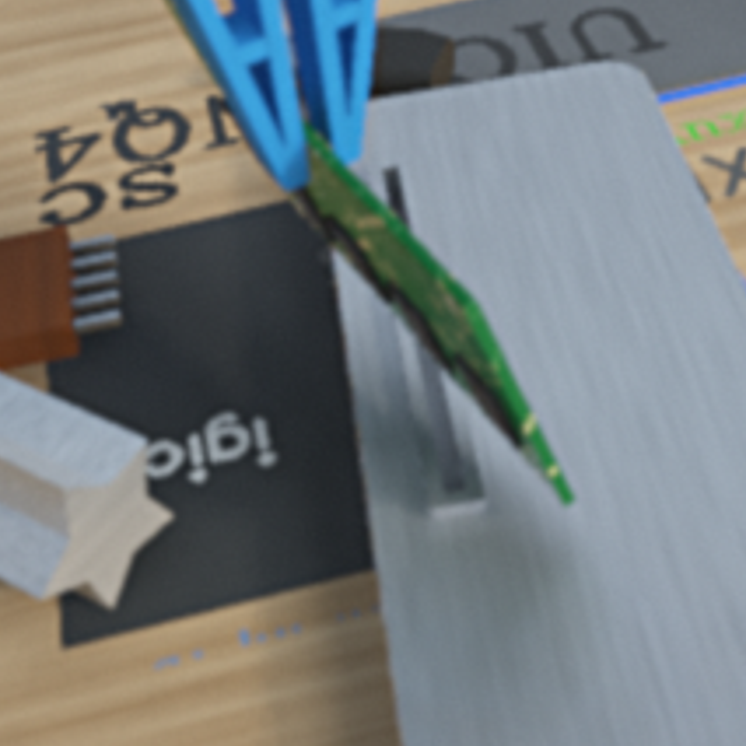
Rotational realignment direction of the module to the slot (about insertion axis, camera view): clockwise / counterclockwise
clockwise
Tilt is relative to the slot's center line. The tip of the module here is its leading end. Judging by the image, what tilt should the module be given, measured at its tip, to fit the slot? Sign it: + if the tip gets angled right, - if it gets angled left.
-12°
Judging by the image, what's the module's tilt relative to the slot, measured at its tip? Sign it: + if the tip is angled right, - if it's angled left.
12°
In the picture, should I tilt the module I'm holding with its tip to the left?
Yes
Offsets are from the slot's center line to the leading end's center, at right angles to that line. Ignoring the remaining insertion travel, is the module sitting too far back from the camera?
No.
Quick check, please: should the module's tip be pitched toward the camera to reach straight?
Yes
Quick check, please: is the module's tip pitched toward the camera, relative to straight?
No
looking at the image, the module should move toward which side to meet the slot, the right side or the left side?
the right side
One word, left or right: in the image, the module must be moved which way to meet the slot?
right
